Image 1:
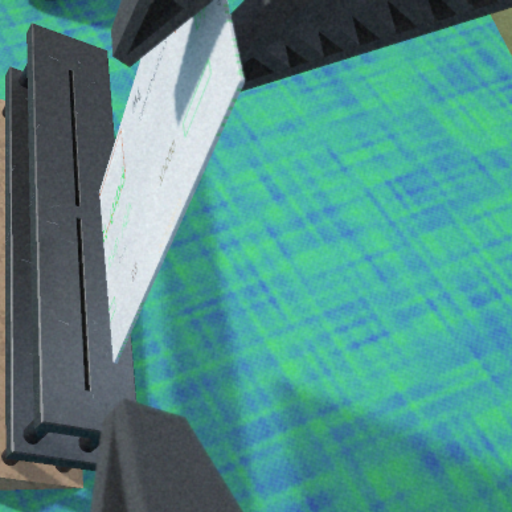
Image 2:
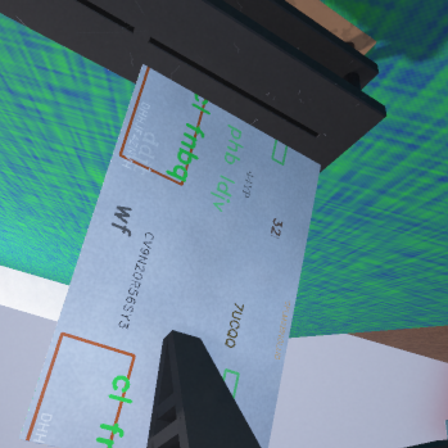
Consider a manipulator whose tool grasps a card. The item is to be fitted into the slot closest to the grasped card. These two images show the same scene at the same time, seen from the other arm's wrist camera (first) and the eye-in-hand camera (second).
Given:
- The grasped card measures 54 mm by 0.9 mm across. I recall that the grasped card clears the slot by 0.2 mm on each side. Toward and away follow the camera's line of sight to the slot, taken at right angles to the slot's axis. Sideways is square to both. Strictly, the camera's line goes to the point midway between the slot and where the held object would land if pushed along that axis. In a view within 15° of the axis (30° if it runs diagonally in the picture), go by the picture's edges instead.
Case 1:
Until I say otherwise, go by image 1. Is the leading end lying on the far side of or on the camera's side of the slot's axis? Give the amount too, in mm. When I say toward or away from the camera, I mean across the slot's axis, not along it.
far side, 1 mm
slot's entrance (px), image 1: [83, 299]
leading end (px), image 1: [107, 272]
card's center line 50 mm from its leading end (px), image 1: [161, 127]
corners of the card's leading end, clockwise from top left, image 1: [99, 195], [103, 196], [116, 359], [112, 358]
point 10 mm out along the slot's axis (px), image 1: [100, 279]
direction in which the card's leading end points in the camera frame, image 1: [-0.20, 0.49, 0.85]
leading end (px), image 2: [238, 119]
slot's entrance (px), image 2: [240, 92]
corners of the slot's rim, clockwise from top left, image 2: [154, 39], [316, 132], [313, 136], [152, 44]
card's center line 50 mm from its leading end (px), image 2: [192, 302]
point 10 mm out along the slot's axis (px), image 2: [239, 116]
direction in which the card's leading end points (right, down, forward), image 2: [0.25, -0.94, 0.24]
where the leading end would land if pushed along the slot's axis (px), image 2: [240, 87]
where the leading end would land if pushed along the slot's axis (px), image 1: [86, 297]
